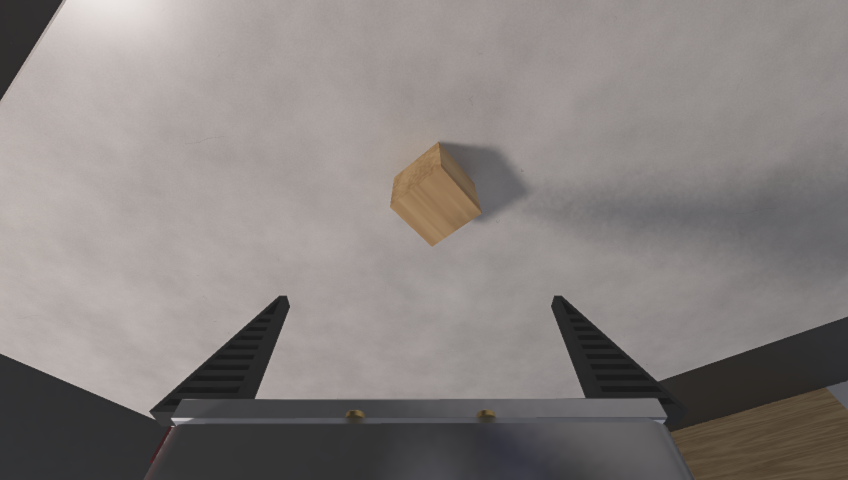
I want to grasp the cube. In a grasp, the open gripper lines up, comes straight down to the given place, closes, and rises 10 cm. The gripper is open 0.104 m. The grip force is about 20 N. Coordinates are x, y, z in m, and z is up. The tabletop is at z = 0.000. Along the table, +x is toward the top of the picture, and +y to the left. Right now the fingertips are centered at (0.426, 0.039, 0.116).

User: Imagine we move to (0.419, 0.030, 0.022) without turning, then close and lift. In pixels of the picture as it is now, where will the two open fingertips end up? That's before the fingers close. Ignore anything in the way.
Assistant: (351, 197) and (519, 197)

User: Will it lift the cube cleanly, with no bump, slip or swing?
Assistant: Yes.

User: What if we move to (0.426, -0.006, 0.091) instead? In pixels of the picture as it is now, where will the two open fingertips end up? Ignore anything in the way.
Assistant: (405, 260) and (636, 260)

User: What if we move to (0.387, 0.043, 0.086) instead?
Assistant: (315, 311) and (513, 311)
